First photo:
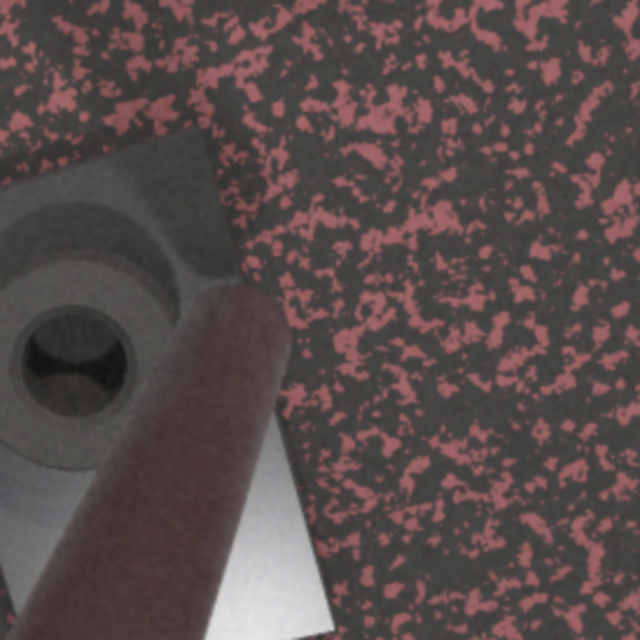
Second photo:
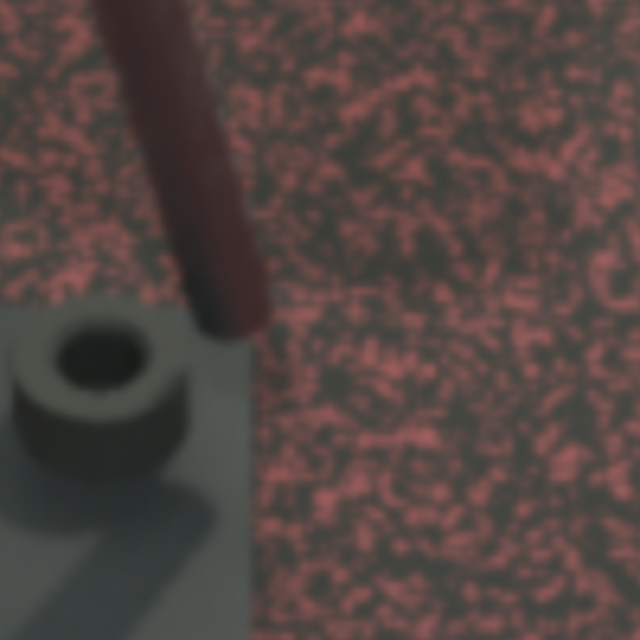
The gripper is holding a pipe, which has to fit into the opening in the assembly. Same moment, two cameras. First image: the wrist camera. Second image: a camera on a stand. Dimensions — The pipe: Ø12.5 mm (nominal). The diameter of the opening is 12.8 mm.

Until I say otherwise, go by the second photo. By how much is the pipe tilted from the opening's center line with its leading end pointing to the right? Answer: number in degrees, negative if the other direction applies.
11
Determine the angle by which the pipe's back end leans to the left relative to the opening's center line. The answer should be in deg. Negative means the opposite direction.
11
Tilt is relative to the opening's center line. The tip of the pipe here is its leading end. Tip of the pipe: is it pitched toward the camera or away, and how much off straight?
Away, 6°
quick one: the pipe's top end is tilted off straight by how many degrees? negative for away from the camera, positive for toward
+6°
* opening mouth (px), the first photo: (73, 368)
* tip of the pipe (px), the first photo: (233, 338)
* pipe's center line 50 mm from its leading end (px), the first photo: (150, 537)
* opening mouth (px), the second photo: (99, 354)
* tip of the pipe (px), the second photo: (234, 307)
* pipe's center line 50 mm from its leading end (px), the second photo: (161, 71)
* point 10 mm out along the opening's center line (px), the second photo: (97, 304)
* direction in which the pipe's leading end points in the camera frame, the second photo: [0.16, 0.53, 0.83]
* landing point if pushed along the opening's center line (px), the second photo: (234, 354)
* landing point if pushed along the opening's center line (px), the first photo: (231, 324)
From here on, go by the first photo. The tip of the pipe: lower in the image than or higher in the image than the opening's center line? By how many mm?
higher, 6 mm
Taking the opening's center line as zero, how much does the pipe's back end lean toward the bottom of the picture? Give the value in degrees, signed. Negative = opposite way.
9
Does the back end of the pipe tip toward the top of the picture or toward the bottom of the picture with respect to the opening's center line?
down
